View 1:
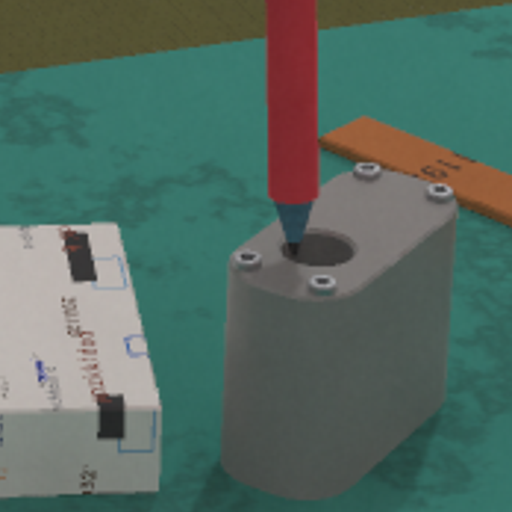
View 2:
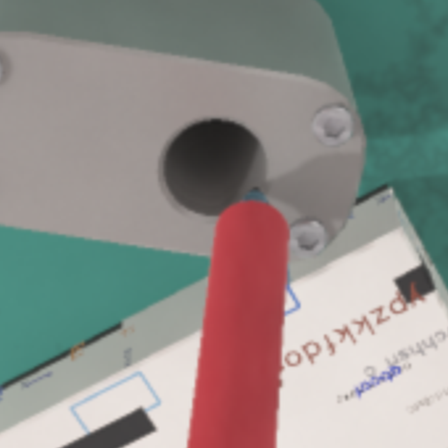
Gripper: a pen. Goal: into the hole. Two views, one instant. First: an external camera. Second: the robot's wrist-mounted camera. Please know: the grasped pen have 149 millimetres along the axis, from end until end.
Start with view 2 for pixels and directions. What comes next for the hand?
Tilt the pen's tail end 6 deg right and 5 deg closer to the camera, pivoting on its leading end. Move the pen 5.1 mm left and 3.3 mm closer to the camera. Then slide it straight in.
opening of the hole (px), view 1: (317, 247)
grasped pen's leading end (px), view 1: (294, 255)
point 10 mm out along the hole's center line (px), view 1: (320, 199)
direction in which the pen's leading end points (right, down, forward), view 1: [0.02, 0.99, 0.16]
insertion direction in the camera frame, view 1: [-0.03, 0.96, 0.29]
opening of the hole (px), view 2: (215, 170)
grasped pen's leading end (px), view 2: (256, 189)
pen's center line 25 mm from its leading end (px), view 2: (246, 287)
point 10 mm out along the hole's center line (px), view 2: (218, 200)
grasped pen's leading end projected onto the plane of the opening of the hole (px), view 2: (256, 189)
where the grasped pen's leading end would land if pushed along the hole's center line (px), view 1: (294, 256)
